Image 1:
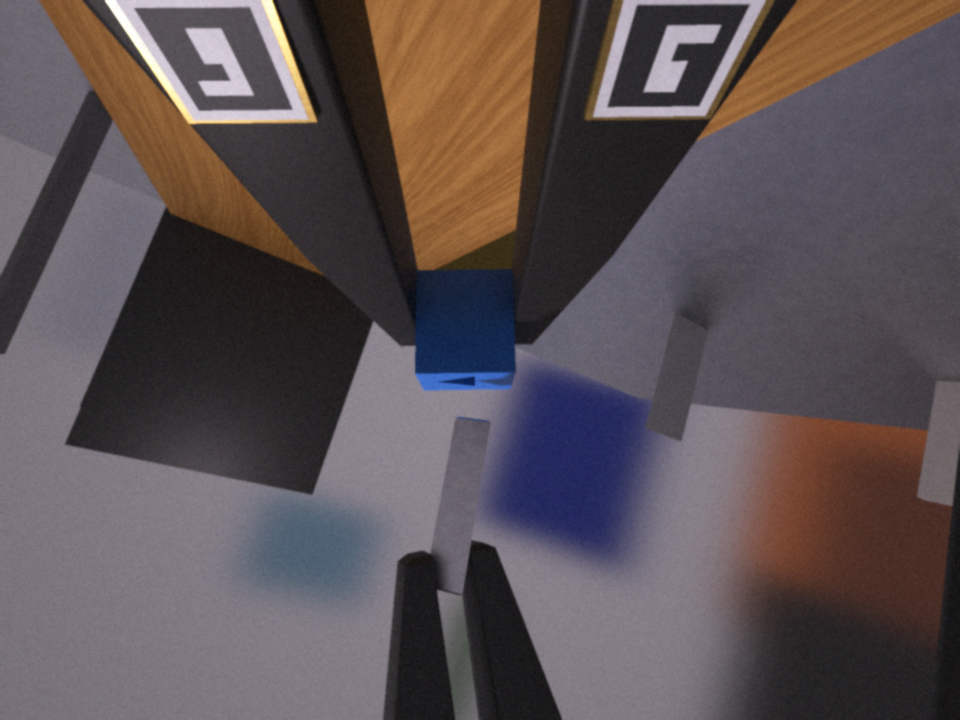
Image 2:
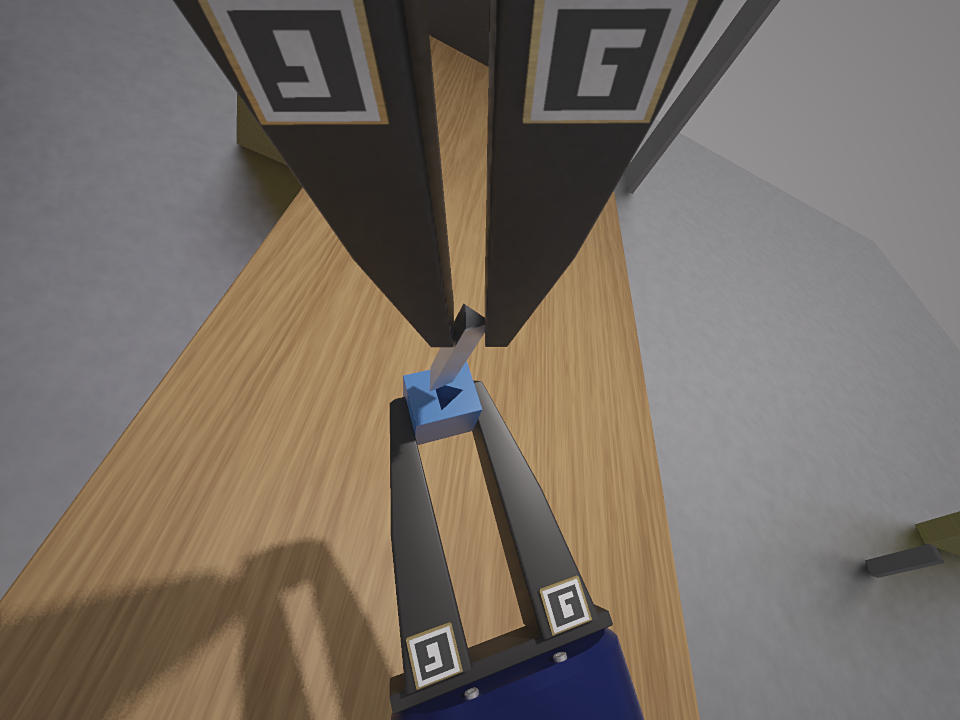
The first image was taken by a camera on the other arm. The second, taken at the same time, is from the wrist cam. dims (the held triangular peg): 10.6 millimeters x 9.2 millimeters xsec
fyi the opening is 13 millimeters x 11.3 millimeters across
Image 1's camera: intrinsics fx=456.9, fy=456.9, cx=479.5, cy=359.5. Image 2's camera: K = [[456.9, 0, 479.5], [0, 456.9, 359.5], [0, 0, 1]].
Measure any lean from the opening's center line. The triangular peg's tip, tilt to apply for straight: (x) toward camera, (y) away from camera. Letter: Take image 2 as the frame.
y
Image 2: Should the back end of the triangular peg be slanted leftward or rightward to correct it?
It should be slanted leftward.
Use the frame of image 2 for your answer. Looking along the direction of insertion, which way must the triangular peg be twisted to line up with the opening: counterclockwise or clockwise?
counterclockwise
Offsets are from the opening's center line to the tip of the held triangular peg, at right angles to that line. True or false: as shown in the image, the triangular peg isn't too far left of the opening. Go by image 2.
False
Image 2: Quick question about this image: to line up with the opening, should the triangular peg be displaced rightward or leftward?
It should be displaced rightward.
